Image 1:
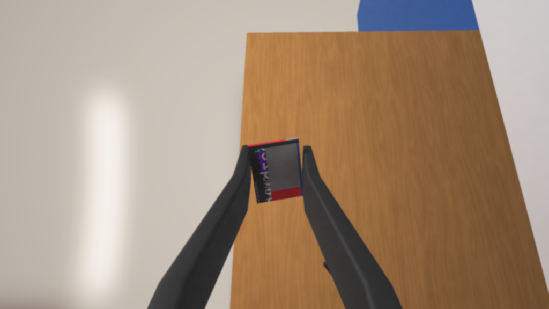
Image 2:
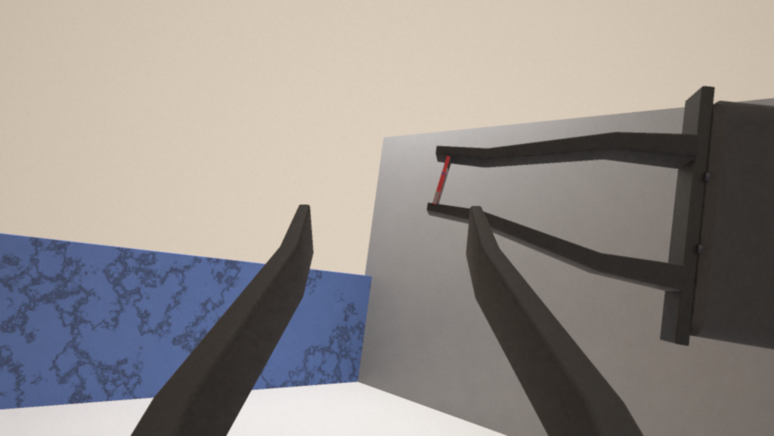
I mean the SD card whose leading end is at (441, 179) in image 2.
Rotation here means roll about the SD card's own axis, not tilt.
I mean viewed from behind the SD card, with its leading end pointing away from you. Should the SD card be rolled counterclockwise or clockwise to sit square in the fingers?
Clockwise
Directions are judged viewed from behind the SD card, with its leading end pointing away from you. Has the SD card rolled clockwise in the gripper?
No
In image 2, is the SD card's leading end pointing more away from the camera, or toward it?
Toward
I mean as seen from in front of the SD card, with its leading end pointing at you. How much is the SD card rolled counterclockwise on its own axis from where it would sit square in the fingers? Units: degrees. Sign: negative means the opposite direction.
-8
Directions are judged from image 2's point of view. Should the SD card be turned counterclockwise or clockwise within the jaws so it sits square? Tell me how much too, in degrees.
8 degrees counterclockwise
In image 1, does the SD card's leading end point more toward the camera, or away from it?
Away
